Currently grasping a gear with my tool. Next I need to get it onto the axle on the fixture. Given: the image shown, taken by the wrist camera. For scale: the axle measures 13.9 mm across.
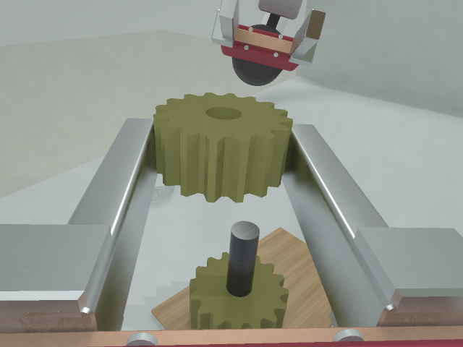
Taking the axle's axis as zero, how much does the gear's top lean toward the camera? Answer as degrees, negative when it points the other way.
0

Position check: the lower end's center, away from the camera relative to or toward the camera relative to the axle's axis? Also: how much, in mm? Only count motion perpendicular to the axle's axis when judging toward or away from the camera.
2.1 mm toward
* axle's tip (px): (245, 230)
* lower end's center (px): (220, 166)
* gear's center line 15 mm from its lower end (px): (222, 134)
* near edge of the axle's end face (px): (245, 239)
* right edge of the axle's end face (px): (259, 231)
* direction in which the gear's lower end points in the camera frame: [-0.07, 0.86, 0.50]
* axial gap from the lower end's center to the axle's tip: 34.9 mm
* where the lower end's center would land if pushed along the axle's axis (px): (216, 230)
